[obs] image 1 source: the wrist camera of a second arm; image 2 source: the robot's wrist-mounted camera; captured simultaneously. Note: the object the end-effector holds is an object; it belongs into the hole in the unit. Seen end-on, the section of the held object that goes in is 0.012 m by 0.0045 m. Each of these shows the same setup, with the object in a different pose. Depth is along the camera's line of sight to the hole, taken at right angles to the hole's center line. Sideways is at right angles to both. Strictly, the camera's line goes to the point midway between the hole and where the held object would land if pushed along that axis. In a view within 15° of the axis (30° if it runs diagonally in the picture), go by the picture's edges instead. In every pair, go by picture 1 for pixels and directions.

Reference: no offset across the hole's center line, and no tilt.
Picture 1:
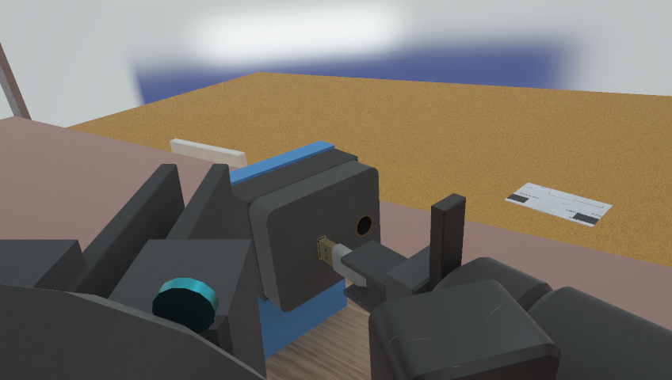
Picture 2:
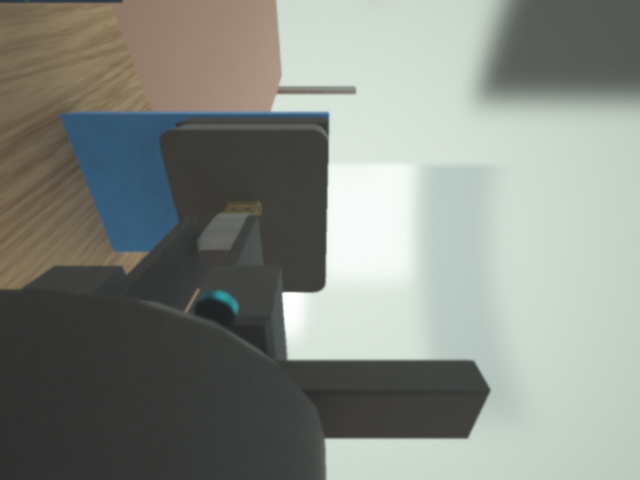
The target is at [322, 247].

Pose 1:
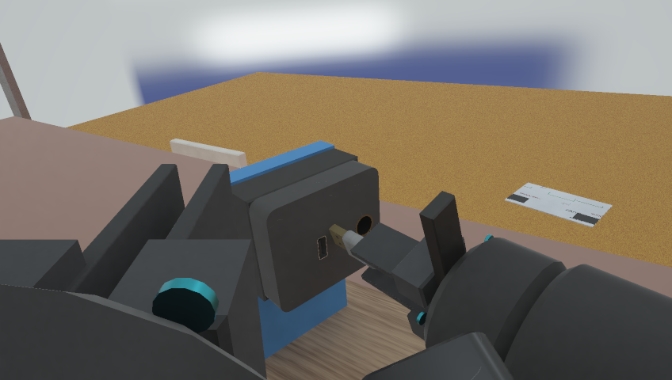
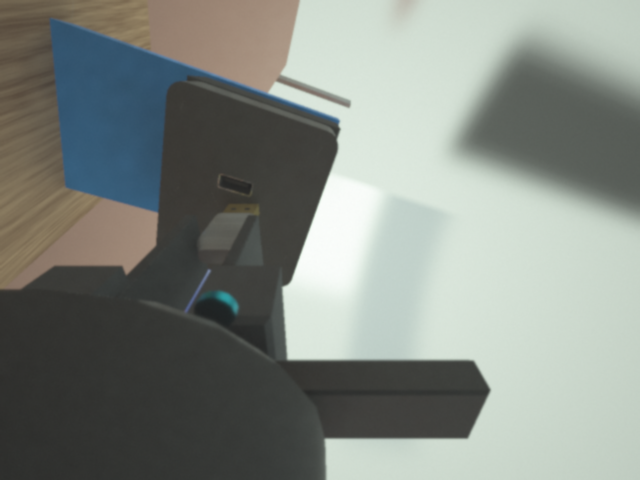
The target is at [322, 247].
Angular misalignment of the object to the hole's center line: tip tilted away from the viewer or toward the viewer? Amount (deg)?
0°

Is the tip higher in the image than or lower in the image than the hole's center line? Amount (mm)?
Higher, 9.8 mm

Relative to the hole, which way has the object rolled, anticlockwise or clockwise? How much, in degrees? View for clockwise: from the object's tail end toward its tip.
Anticlockwise, 18°

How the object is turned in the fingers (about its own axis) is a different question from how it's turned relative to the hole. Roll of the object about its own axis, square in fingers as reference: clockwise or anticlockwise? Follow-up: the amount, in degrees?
0°
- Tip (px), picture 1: [334, 233]
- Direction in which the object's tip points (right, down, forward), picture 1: [-0.65, -0.30, 0.70]

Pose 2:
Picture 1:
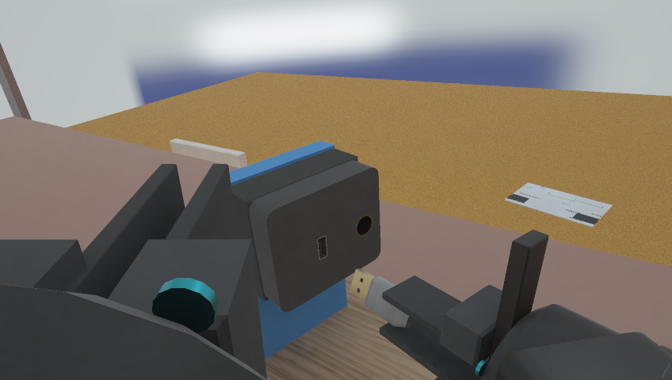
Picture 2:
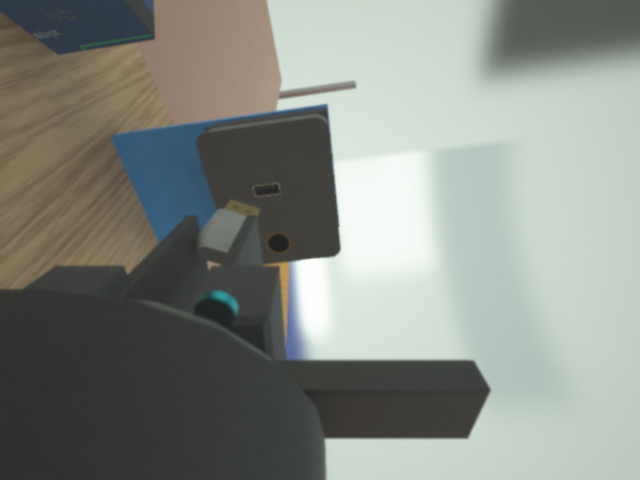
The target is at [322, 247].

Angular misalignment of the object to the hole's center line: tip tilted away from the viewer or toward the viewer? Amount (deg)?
0°

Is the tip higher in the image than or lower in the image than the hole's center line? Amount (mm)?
Lower, 4.7 mm

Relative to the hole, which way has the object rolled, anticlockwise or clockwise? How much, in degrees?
Clockwise, 27°

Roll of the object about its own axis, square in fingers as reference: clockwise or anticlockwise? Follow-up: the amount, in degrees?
Clockwise, 20°
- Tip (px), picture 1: [355, 279]
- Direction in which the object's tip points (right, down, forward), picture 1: [-0.65, -0.29, 0.70]

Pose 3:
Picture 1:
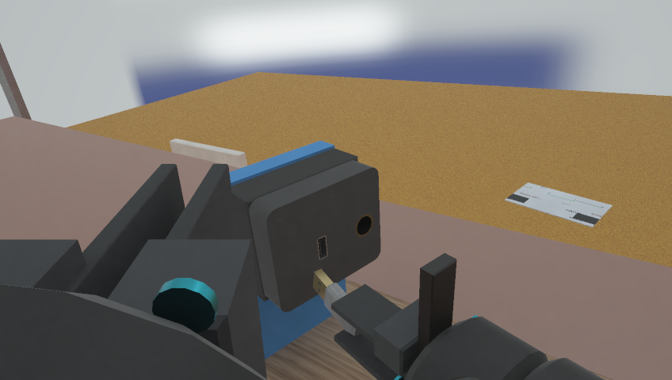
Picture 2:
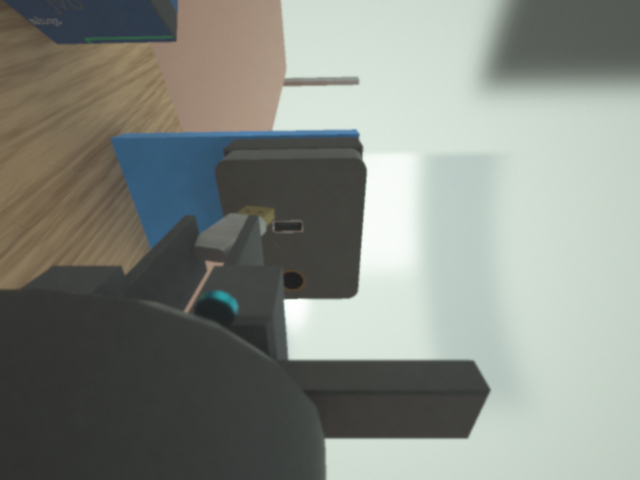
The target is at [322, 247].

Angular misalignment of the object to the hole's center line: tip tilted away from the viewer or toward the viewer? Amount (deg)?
Toward, 9°

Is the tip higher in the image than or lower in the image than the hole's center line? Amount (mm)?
Lower, 14.7 mm

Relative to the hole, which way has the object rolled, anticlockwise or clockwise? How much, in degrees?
Clockwise, 1°

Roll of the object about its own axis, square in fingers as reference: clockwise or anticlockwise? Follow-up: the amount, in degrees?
Clockwise, 1°
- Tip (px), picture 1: [316, 277]
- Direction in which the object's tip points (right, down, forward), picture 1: [-0.58, -0.53, 0.61]

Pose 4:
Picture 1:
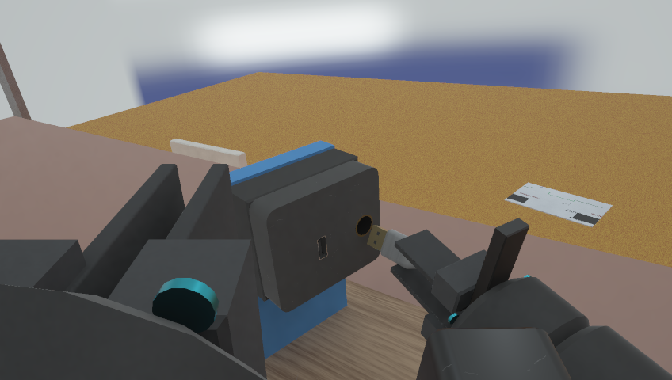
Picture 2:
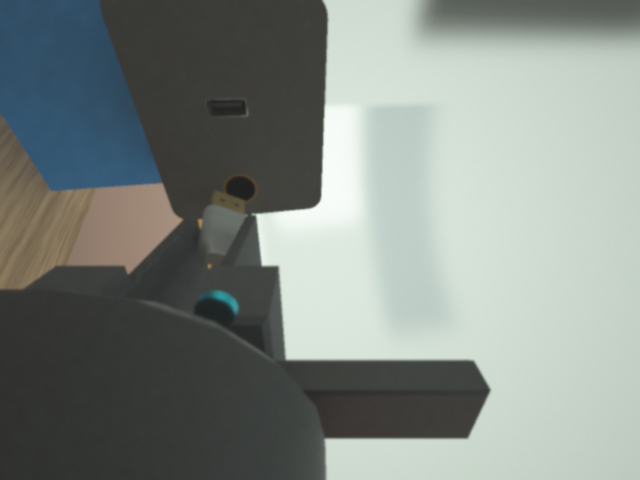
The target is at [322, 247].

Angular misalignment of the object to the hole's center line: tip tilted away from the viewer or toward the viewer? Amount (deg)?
Away, 1°

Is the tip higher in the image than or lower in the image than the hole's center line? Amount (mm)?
Higher, 20.0 mm

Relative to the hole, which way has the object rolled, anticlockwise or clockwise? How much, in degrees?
Clockwise, 29°

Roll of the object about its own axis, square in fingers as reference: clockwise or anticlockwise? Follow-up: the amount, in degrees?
Clockwise, 30°
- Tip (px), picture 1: [372, 234]
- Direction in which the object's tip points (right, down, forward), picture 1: [-0.64, -0.28, 0.71]
